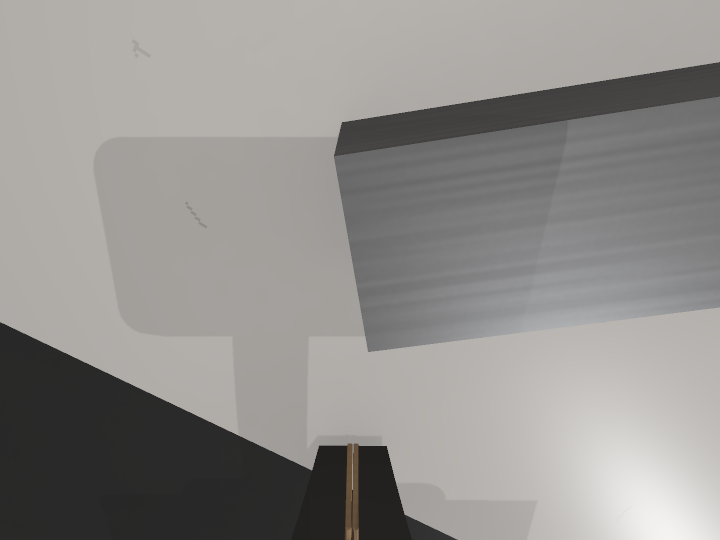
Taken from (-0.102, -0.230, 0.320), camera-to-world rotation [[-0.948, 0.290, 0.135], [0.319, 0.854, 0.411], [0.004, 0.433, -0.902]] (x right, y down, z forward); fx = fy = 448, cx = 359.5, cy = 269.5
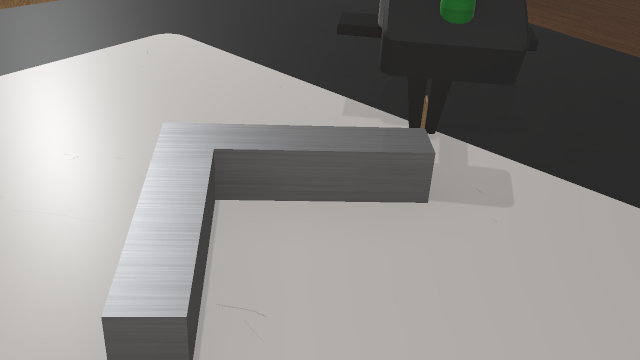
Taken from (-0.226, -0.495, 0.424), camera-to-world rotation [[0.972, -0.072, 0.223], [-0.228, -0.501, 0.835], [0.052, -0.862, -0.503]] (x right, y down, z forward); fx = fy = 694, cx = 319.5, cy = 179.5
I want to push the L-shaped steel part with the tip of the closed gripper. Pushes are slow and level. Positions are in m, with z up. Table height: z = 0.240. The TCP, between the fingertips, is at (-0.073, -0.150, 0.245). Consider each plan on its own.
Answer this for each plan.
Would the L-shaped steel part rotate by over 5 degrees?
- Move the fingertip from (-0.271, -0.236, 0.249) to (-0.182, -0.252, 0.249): Yes.
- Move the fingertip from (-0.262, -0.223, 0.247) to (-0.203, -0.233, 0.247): Yes.
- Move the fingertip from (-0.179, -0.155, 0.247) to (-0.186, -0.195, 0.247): No.
